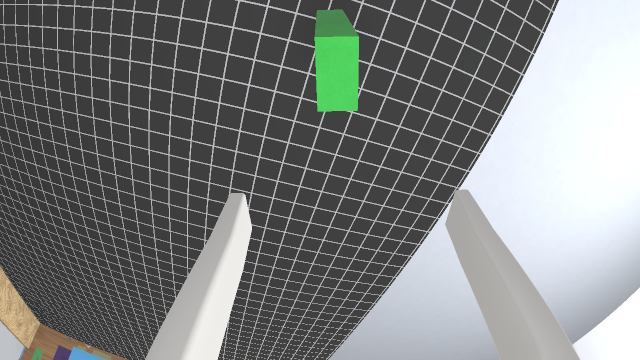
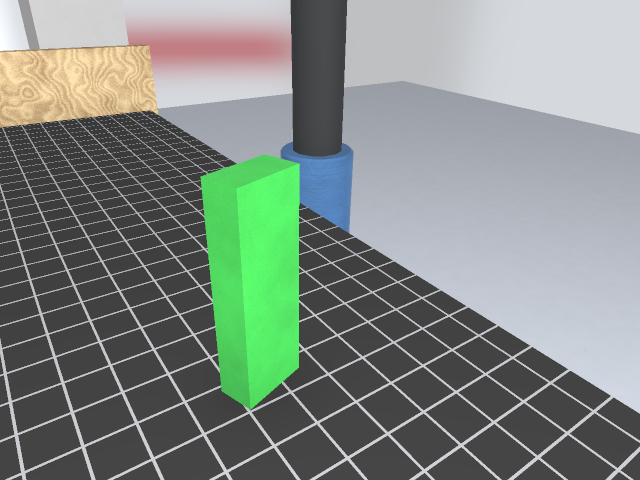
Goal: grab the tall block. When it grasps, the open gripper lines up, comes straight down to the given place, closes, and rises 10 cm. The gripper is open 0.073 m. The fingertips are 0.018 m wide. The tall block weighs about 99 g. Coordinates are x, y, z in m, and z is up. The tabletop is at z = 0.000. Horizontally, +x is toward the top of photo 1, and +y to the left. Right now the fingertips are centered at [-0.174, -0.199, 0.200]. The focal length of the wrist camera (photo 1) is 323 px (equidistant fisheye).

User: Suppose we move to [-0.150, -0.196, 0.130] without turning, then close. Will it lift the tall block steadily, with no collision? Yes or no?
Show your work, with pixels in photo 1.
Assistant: Open fingertips: [263, 81] and [408, 80]
Their height above the table: 0.130 m
Way in: clear.
Between the pads: nothing. They close 0.005 m short of it.
Answer: No

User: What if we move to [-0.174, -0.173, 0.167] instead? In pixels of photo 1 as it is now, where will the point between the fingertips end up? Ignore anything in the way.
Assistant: [284, 159]
